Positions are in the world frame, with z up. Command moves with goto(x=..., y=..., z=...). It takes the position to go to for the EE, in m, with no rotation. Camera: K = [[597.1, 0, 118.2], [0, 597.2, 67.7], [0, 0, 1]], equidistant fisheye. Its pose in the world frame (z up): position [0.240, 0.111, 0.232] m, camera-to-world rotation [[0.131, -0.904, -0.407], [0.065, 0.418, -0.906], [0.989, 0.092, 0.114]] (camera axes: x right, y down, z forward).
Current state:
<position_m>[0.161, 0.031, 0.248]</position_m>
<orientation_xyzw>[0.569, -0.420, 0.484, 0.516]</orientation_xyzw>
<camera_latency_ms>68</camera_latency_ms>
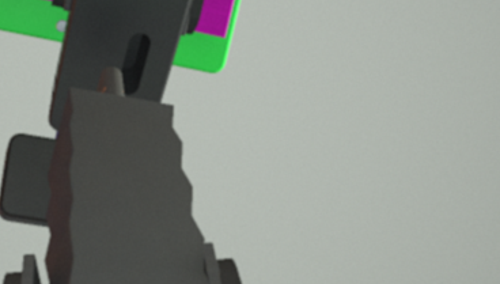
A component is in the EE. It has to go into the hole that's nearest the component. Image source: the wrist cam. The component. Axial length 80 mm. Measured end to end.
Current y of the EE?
0.031
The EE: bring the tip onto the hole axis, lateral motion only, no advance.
goto(x=0.161, y=0.031, z=0.257)
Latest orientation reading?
[0.569, -0.420, 0.484, 0.516]
